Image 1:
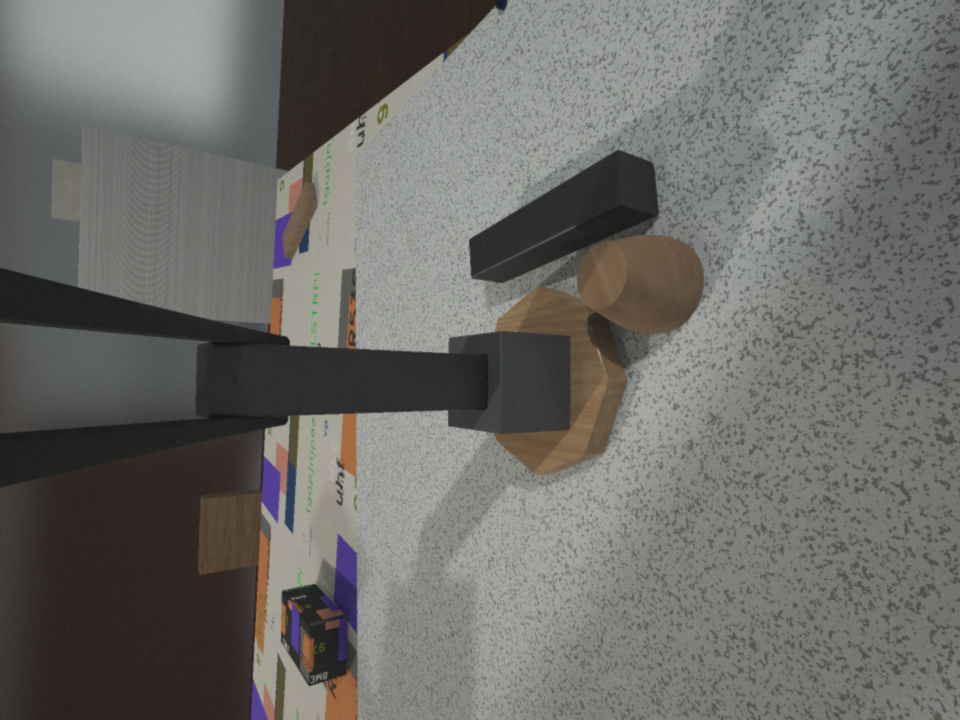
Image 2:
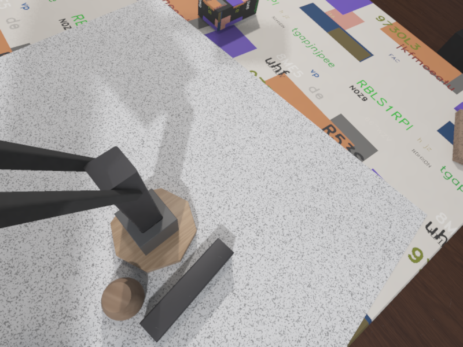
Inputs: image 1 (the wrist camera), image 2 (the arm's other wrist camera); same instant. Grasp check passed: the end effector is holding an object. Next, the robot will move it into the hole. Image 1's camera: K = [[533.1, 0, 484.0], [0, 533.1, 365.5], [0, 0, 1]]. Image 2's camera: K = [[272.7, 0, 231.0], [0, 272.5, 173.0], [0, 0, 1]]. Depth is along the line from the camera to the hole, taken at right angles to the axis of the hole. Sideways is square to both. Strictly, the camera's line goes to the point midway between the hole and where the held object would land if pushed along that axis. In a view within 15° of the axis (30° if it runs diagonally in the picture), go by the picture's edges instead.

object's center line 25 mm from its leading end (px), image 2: x=137, y=205
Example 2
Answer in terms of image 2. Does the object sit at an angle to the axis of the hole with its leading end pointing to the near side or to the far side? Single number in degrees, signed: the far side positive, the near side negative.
1
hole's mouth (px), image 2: x=145, y=216
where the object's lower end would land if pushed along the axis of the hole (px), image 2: x=146, y=216
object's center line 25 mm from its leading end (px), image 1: x=404, y=381
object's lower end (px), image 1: x=470, y=381
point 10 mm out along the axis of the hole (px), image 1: x=446, y=381
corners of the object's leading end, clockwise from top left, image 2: x=128, y=214, x=149, y=199, x=163, y=217, x=142, y=233
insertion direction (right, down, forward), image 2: [-0.13, 0.45, 0.88]
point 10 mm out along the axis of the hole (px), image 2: x=143, y=211
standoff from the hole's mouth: 0.8 mm
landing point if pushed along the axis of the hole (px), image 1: x=472, y=381
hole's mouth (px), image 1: x=472, y=382
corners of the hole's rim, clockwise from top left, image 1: x=458, y=355, x=488, y=353, x=487, y=410, x=457, y=408
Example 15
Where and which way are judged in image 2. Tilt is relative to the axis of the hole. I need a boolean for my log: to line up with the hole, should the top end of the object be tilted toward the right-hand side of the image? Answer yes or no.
yes
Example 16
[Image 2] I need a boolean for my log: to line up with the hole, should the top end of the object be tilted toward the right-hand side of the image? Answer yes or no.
yes
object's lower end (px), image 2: x=145, y=216
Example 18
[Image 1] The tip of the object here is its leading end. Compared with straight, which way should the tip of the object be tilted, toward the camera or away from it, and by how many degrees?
Toward the camera, 4°
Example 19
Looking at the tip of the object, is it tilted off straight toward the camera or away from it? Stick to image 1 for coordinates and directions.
Away
